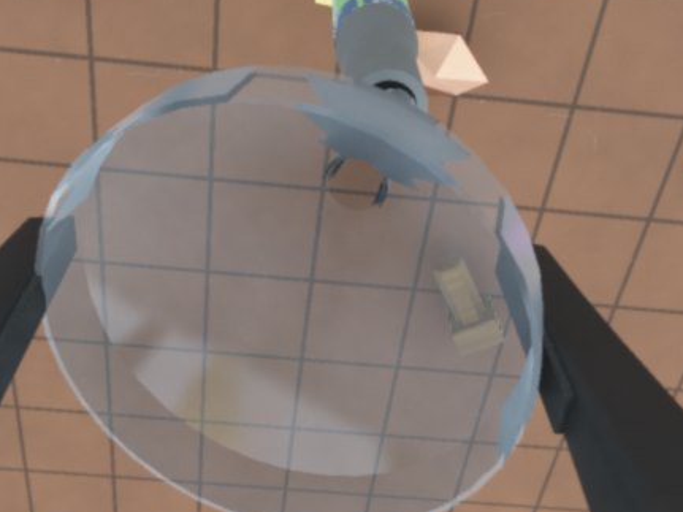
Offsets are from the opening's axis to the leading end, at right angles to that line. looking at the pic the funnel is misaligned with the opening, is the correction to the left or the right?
to the left
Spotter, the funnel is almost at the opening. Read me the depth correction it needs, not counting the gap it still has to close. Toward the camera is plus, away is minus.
-0.6 mm
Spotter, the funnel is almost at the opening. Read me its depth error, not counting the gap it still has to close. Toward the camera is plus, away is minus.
+0.6 mm
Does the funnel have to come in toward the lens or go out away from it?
out
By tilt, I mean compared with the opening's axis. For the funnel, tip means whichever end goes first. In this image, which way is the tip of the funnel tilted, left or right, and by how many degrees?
Right, 13 degrees
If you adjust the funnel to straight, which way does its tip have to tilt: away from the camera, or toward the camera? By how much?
Toward the camera, 7 degrees
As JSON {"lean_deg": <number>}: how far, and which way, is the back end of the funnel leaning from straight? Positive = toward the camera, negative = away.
{"lean_deg": 7}
